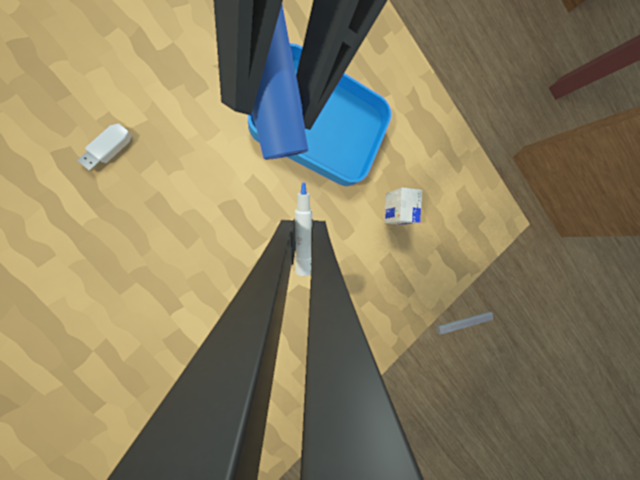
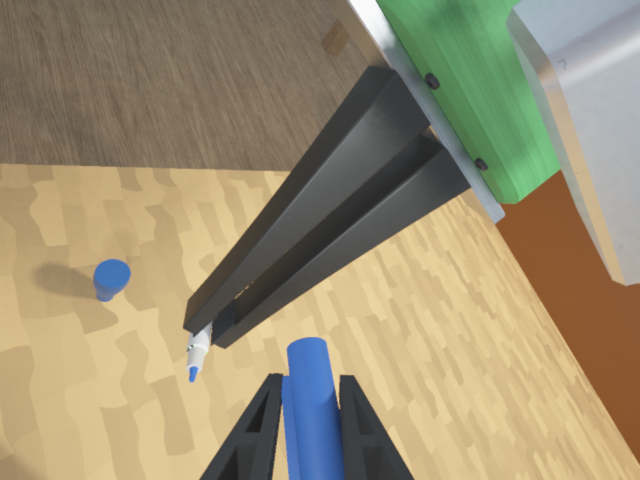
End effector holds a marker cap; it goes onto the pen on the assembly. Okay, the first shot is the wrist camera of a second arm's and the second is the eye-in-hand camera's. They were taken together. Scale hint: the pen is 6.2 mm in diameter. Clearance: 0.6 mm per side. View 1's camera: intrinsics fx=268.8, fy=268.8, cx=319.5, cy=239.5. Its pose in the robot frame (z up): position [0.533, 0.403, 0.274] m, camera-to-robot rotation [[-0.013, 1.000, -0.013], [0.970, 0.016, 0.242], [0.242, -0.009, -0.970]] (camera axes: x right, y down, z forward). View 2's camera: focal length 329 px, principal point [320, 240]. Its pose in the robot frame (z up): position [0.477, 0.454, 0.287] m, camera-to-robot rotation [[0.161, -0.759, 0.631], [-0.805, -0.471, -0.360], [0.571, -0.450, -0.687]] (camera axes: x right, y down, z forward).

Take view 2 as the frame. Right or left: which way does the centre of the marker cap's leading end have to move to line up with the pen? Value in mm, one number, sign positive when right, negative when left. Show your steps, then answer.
Leading end at [306, 345], pen at [191, 380]
Gap along the axis ≈ 17.2 mm
Pushed straight on, it lands at [300, 301]
Its miss has a component of 104.3 px right
Scale that way ≈ 3.02 px/mm
Offset = 104.3 / 3.02 = 34.5 mm
=> -34.5

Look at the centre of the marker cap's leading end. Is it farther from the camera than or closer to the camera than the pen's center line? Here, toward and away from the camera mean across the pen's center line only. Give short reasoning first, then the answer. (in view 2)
View 2: leading end at [306, 345], pen at [191, 380]
View 1: leading end at [286, 155], pen at [303, 182]
Let g be the gap along the axis, d the offset away from view 2's camera, and s the offset to the right in view 2
s ≈ 34.6 mm
In view 2 it looks -10.2 mm out along the axis: 0.83 g + 0.55 d - 0.08 s = -10.2
In view 1 it looks -4.1 mm across the axis (right is positive): -0.6 d - 0.8 s = -4.1
Solving: g = 17.1 mm, d = -39.3 mm
=> Closer

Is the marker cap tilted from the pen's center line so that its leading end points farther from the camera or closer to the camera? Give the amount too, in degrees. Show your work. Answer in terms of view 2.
If it were straight, the marker cap would be seen about 52° from end-on
It's seen about 67° from end-on
Its rear end leans 67 - 52 = 15° farther from the camera, so its leading end points closer to the camera
=> Closer, 15°

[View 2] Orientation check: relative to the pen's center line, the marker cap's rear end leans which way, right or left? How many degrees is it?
Right, 3°

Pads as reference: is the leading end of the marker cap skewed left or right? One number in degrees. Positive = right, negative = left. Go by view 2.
-10
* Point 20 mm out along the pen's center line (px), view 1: [303, 135]
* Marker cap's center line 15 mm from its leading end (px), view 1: [272, 88]
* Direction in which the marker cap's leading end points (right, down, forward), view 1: [0.18, 0.95, 0.25]
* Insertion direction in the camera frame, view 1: [-0.02, 0.92, 0.40]
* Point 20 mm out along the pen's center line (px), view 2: [181, 439]
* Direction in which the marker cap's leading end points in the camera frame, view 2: [-0.17, -0.74, 0.65]
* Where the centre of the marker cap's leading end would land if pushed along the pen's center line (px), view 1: [288, 222]

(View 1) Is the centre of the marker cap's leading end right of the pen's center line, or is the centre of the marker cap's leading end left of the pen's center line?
Left

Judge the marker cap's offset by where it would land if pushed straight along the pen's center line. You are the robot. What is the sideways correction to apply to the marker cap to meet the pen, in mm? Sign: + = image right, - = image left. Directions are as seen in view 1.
+5.3 mm

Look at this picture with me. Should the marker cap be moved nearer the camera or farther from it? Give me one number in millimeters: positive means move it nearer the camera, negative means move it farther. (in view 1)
-52.3 mm

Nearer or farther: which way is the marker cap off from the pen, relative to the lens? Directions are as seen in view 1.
Nearer
